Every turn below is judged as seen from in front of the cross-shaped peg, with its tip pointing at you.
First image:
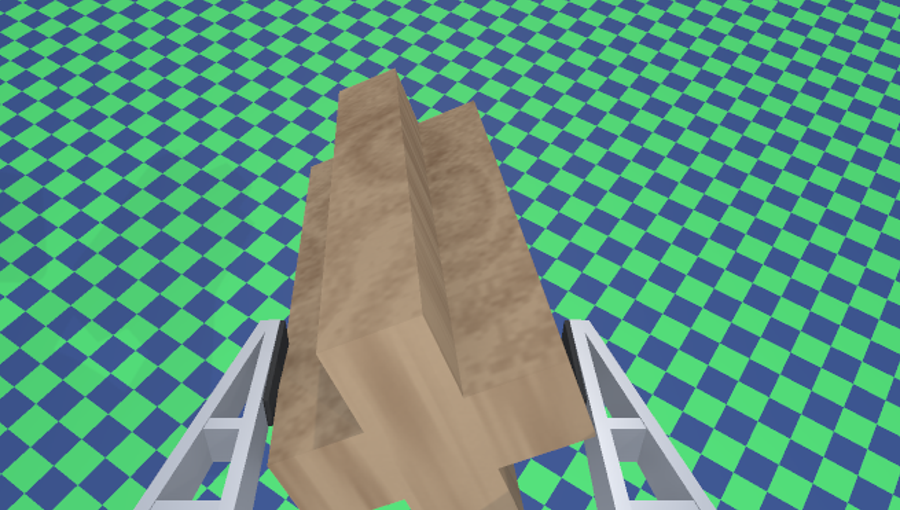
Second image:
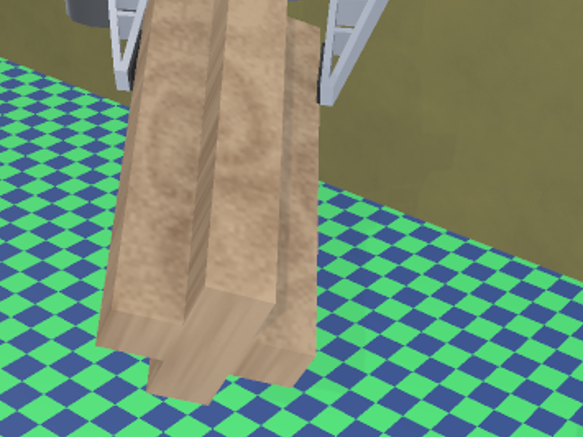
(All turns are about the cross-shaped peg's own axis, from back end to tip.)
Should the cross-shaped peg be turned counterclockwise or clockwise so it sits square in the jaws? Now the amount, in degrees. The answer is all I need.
22° counterclockwise
